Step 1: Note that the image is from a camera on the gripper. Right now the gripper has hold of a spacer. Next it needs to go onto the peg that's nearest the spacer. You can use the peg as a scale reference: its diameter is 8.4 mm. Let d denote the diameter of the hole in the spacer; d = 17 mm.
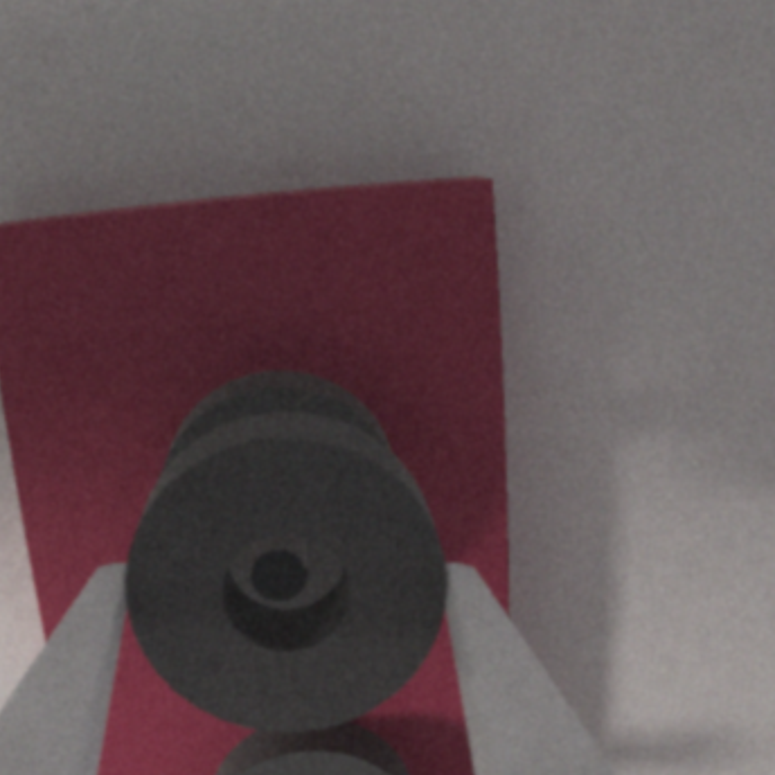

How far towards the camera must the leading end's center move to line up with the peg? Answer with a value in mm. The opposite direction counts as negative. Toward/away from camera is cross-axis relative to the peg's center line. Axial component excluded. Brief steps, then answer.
Leading end at [286, 555], peg at [278, 575]
Gap along the axis ≈ 2.3 mm
Pushed straight on, it lands at [286, 549]
Its miss has a component of 25.9 px nearer to the camera
Scale that way ≈ 6.27 px/mm
Offset = 25.9 / 6.27 = 4.1 mm
Answer: -4.1
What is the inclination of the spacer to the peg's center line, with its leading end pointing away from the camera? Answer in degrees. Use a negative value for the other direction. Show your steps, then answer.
Leading end at [286, 555]
10 mm back along its center line: [286, 583]
If it were straight, that would be at [286, 583]
The difference has a component of 0.0 px further from the camera
At about 6.74 px/mm, that's 0.0 / 6.74 = 0.0 mm
Its back end leans asin(0.0 / 10) = 0° that way
Answer: 0
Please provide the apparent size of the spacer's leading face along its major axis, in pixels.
296 px
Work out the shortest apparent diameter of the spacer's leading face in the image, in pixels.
273 px
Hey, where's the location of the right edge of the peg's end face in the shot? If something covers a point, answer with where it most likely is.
[307, 576]
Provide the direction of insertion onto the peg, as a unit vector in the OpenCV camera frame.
[0.00, -0.29, 0.96]
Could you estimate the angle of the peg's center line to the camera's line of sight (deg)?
23°
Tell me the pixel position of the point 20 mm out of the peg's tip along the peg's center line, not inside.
[277, 636]
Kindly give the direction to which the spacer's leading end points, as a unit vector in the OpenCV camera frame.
[0.00, -0.29, 0.96]
